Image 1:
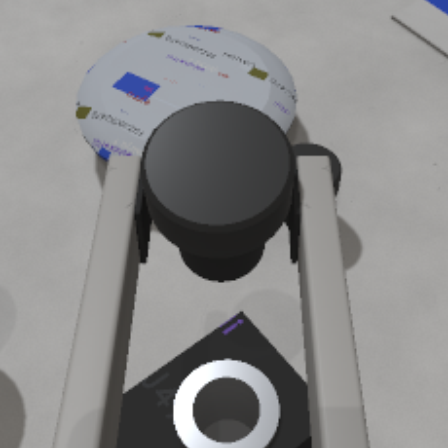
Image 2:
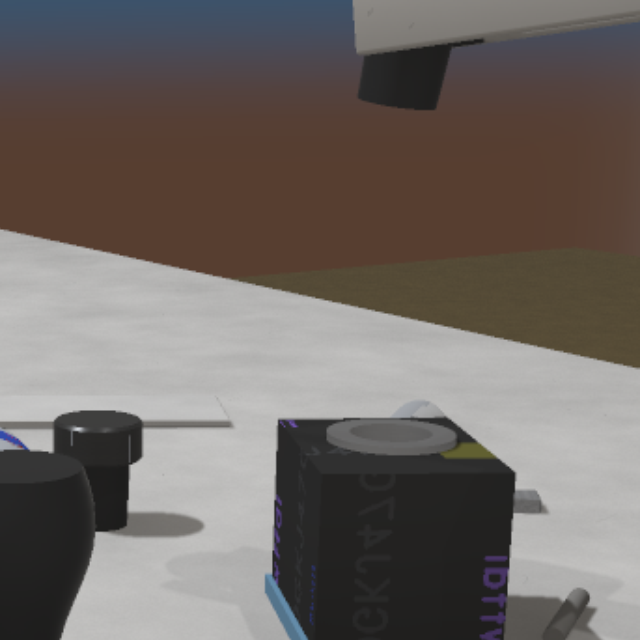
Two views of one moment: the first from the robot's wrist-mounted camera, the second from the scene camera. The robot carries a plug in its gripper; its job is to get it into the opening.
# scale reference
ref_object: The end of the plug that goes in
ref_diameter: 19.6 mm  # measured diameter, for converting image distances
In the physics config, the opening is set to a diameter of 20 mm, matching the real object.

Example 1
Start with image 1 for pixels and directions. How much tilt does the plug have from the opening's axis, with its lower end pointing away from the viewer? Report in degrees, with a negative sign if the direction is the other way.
10

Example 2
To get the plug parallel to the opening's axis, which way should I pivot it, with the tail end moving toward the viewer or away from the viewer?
away

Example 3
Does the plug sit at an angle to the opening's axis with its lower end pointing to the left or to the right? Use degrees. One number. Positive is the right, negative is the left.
1

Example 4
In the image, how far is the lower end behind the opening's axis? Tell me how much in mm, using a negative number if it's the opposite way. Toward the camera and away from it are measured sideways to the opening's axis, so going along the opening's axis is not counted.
3.1

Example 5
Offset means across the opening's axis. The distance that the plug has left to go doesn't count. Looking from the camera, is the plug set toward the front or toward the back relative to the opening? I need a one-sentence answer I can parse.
It is set toward the back.
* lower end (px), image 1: x=221, y=241
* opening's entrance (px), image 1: x=226, y=409
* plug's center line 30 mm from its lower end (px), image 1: x=218, y=170
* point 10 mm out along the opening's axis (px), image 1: x=225, y=394
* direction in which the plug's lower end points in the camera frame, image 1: [0.00, 0.52, 0.85]
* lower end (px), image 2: x=396, y=102
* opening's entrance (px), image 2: x=390, y=432
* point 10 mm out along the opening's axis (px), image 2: x=393, y=393
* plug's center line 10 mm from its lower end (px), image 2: x=405, y=60
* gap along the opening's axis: 80.9 mm
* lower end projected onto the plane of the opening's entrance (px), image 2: x=379, y=430
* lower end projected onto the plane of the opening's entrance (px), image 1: x=226, y=398

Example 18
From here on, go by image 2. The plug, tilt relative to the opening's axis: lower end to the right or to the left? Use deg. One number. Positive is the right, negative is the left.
-9

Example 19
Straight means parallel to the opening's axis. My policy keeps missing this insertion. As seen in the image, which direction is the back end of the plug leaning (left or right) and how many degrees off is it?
Right, 9 degrees
